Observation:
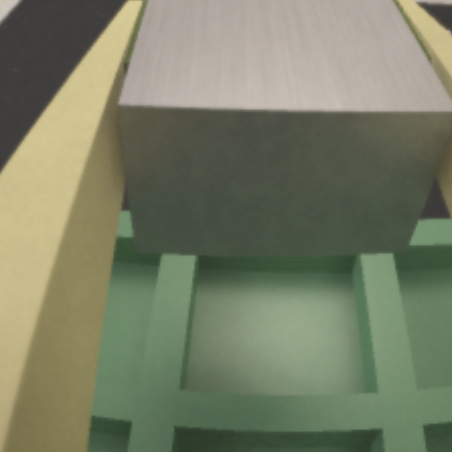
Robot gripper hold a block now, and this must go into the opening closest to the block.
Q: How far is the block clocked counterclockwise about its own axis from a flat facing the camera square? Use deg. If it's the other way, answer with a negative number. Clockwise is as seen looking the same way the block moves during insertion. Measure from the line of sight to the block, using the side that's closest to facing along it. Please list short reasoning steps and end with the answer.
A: Across its lower end, its midline runs from x=149, y=161 to x=378, y=164
Square to the camera, that would run from x=152, y=151 to x=380, y=174
So it's rolled about 8° counterclockwise
So: 8
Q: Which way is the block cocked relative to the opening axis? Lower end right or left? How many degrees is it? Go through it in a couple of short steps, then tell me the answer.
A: Lower end at x=266, y=164
30 mm back along its center line: x=278, y=47
If it were straight, that would be at x=273, y=47
The difference has a component of 5.0 px right
At about 5.26 px/mm, that's 5.0 / 5.26 = 1.0 mm
Its top leans asin(1.0 / 30) = 2° that way, so its lower end points left
So: 2° left
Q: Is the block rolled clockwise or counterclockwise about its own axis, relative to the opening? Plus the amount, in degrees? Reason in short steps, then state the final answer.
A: Across its lower end, its midline runs from x=149, y=161 to x=378, y=164
Matched to the opening, that would run from x=150, y=156 to x=379, y=169
So it's rolled about 4° counterclockwise
So: 4° counterclockwise
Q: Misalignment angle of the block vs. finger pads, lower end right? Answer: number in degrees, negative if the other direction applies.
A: -3
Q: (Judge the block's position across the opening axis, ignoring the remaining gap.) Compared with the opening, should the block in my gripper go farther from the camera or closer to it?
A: It should go farther from the camera.
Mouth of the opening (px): x=279, y=314
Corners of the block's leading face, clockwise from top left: x=160, y=93, x=356, y=99, x=405, y=252, x=135, y=252
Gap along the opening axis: 66.8 mm
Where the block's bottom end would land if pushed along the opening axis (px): x=255, y=320
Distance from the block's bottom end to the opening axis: 7.8 mm
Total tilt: 2°
